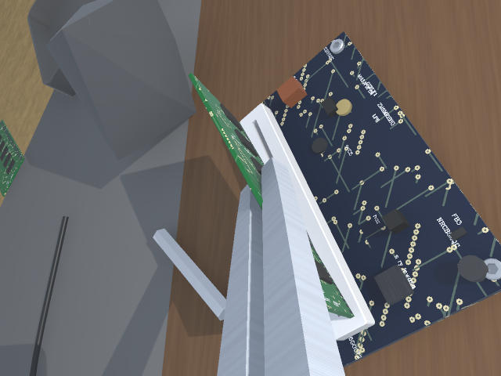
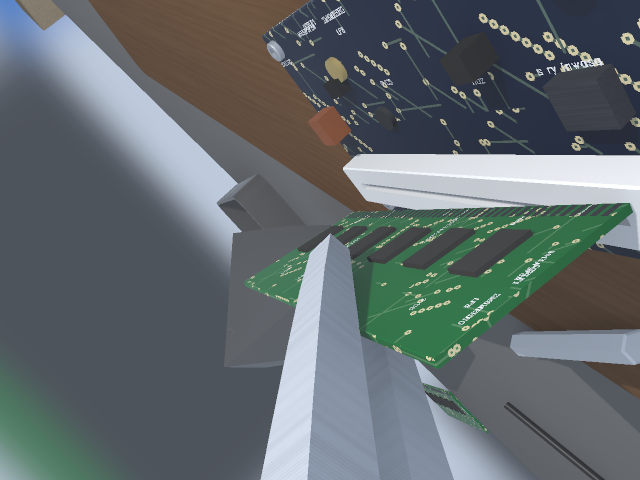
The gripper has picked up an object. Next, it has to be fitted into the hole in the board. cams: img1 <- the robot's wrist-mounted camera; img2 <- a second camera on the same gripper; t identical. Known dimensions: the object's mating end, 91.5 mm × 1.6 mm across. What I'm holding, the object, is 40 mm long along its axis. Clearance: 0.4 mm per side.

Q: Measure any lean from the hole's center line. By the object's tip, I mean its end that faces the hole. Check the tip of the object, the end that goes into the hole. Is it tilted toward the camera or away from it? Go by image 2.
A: Away from it
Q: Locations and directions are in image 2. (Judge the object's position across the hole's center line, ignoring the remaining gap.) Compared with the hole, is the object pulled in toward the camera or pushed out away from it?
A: Pulled in
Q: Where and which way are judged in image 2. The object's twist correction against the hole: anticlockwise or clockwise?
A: The twist correction is clockwise.
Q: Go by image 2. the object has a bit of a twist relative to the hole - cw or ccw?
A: ccw
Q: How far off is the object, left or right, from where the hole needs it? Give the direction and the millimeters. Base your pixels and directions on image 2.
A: 1.5 mm right
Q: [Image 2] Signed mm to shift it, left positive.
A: 1.5 mm
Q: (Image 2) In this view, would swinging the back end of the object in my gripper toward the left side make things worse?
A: Yes
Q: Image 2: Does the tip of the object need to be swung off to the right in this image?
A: No.
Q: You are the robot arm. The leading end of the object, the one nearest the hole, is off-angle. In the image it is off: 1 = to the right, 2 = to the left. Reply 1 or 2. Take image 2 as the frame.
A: 1
